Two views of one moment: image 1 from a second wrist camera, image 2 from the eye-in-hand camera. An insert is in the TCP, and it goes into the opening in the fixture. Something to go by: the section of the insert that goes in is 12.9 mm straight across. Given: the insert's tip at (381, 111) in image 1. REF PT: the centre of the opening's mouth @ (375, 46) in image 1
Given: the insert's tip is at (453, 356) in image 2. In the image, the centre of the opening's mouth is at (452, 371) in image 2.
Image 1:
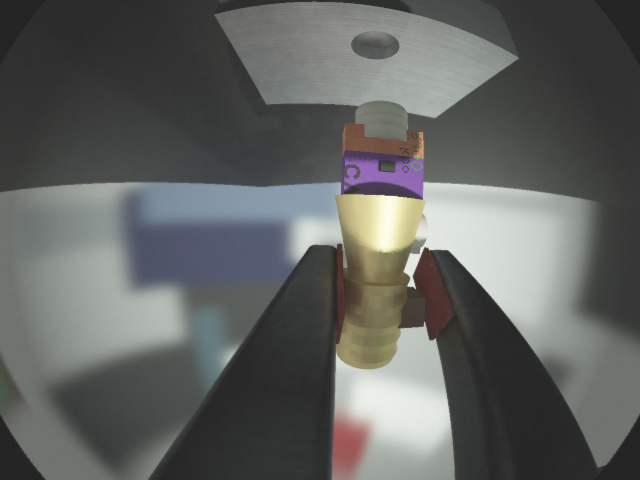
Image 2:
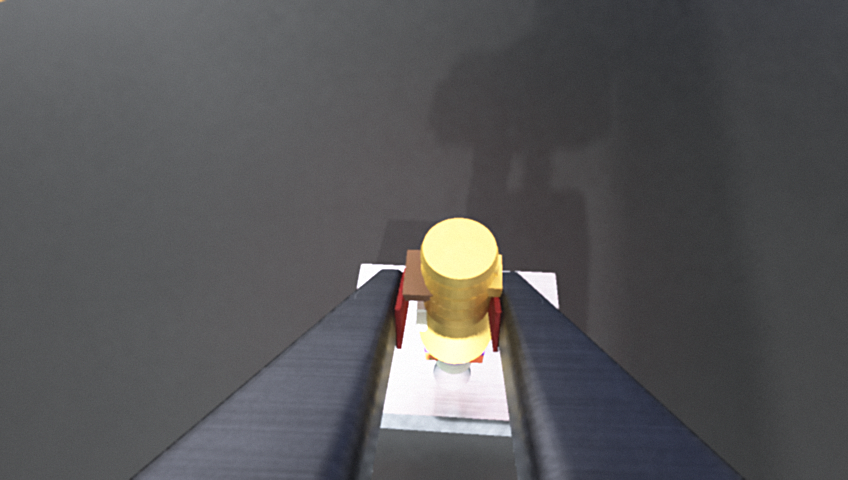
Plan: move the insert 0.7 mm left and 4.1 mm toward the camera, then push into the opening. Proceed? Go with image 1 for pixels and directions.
No. That move goes the wrong way. Shift the insert 0.7 mm left and 4.1 mm away from the camera. Then push it straight in.

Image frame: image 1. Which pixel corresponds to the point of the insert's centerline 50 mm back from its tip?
(371, 308)

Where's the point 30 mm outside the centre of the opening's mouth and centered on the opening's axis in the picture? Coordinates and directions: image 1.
(378, 131)

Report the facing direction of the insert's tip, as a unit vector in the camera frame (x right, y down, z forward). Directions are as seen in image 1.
[0.04, -0.99, -0.14]

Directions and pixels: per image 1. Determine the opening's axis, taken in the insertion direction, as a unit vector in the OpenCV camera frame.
[0.04, -0.99, -0.14]

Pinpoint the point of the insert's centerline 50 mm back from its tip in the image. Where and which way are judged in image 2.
(457, 279)

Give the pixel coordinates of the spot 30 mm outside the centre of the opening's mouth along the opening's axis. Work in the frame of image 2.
(453, 339)

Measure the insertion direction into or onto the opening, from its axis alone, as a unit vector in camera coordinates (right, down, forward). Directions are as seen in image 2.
[0.02, 0.58, 0.81]

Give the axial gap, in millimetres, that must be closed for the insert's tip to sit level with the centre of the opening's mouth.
25.7 mm

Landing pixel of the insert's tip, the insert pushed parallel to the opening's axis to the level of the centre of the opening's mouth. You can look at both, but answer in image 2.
(452, 381)

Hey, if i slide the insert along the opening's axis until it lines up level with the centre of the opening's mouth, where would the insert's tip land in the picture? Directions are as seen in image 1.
(377, 37)

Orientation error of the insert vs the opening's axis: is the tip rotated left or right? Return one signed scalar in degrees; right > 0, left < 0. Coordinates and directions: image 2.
0
